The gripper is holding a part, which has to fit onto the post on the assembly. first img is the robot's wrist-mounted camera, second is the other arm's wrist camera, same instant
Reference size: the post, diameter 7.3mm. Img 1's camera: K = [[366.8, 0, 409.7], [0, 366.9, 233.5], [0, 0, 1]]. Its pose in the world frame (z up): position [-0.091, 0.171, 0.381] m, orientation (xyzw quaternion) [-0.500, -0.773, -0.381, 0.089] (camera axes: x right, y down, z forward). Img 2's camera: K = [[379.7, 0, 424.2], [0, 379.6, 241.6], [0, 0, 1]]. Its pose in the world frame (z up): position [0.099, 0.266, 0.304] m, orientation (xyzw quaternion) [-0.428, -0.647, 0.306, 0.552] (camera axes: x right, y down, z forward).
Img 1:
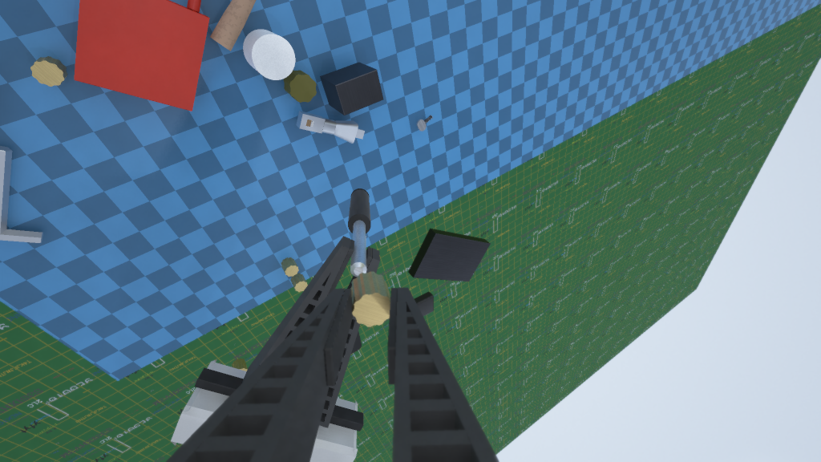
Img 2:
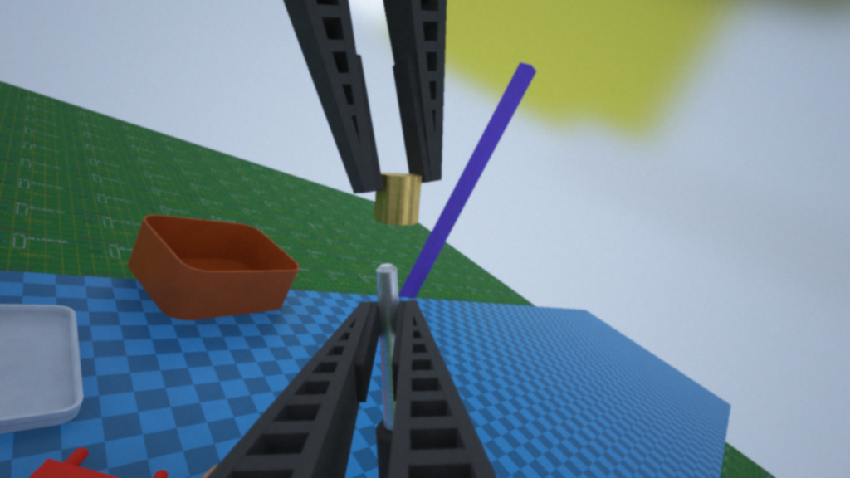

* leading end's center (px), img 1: (368, 287)
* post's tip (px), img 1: (358, 271)
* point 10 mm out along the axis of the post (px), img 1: (358, 281)
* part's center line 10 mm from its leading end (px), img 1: (371, 301)
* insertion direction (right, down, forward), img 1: [-0.12, -0.34, 0.93]
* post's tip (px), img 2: (386, 265)
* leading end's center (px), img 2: (396, 220)
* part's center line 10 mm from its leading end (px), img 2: (398, 191)
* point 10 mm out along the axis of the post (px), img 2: (385, 236)
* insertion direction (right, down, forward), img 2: [0.02, 0.98, 0.21]
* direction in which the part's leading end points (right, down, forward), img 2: [-0.08, 0.97, 0.24]
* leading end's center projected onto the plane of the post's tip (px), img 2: (398, 263)
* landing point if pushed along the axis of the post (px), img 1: (368, 271)
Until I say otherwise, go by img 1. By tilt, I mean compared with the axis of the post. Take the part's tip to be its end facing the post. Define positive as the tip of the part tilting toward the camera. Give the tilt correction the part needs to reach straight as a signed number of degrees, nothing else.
-4
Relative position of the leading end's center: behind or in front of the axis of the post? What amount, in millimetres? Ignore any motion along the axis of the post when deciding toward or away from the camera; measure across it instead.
behind, 0.1 mm
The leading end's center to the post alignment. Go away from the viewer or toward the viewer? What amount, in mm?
toward, 0.1 mm
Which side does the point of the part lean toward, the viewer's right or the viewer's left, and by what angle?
The viewer's left, 5°
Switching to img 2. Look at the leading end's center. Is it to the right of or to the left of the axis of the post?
right
